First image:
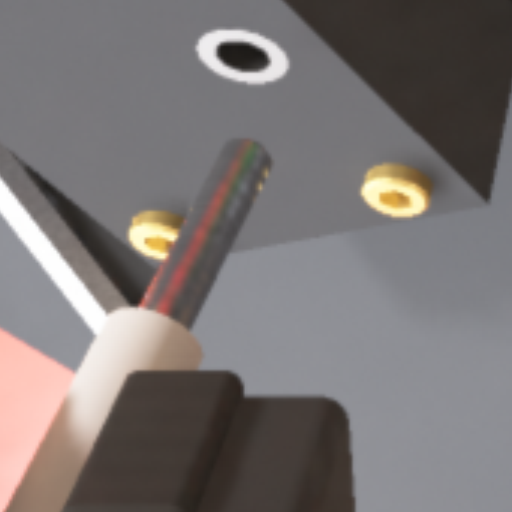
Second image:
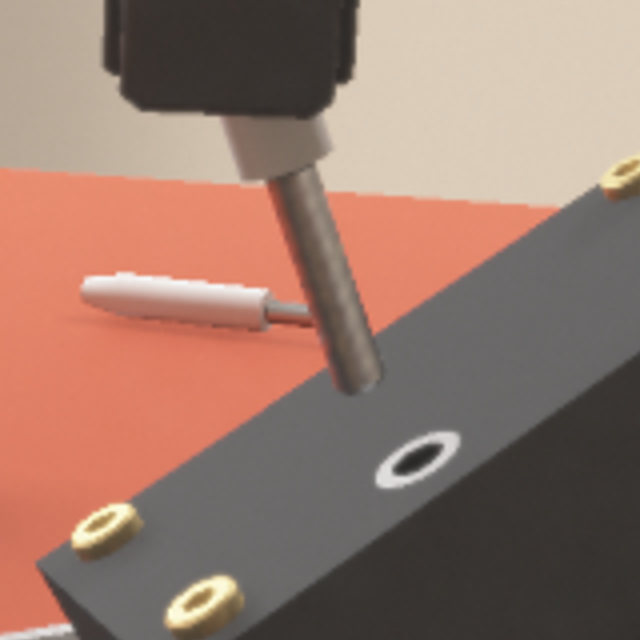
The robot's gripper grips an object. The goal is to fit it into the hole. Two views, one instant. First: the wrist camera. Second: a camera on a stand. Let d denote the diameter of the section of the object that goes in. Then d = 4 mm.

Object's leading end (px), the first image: [250, 150]
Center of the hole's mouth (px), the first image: [242, 56]
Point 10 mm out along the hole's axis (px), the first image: [210, 164]
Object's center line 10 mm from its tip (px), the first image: [198, 252]
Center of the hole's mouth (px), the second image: [417, 459]
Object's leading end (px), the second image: [362, 387]
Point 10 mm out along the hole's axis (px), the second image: [359, 351]
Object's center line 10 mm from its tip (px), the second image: [321, 263]
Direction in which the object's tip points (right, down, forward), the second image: [0.30, 0.94, 0.13]
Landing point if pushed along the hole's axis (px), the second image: [411, 477]
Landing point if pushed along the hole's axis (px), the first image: [275, 62]

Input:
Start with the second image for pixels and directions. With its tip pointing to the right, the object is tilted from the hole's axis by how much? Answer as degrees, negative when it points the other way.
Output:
-9

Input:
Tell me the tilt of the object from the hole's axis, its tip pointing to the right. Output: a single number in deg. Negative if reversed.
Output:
-9

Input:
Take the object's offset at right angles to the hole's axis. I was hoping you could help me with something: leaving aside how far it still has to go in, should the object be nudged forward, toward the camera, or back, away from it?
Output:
back

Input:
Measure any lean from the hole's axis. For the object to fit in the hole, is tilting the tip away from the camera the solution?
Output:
Yes

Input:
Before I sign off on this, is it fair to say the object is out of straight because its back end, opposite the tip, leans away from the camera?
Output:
Yes

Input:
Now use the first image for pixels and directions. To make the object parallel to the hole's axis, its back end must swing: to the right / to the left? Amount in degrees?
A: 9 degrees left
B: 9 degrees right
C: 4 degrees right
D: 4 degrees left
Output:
B
